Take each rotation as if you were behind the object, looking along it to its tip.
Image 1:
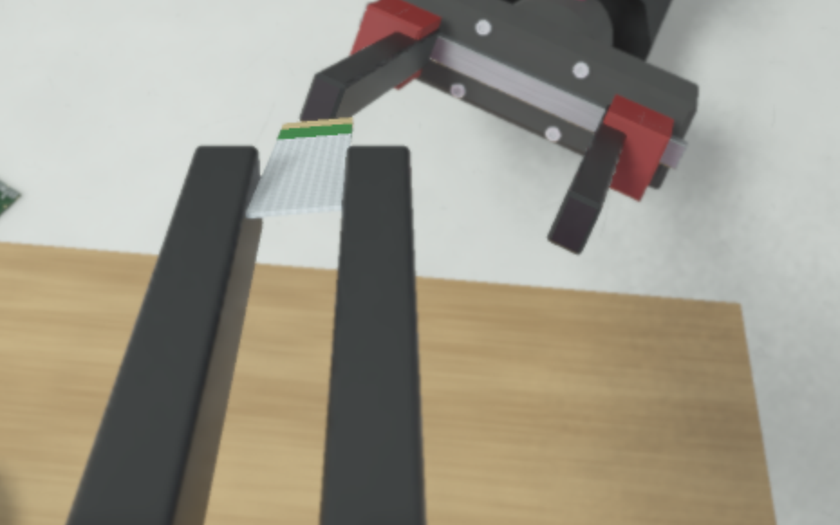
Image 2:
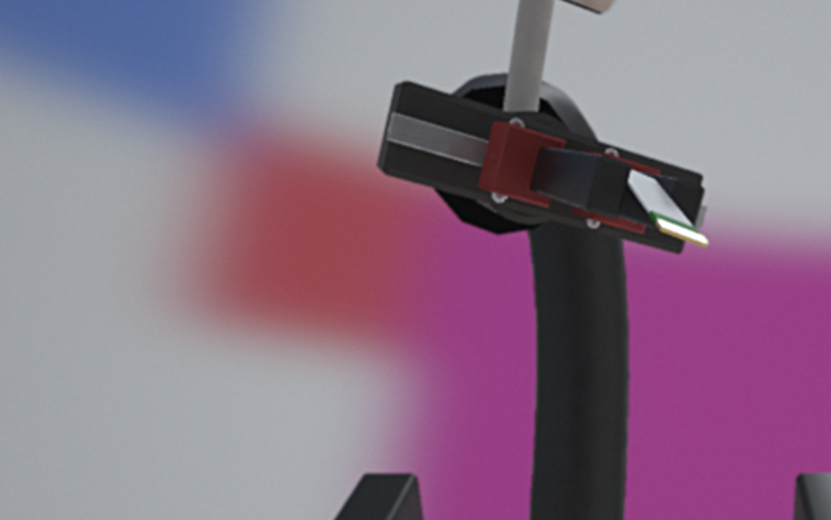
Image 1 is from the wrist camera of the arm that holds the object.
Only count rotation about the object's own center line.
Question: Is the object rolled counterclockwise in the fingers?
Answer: yes
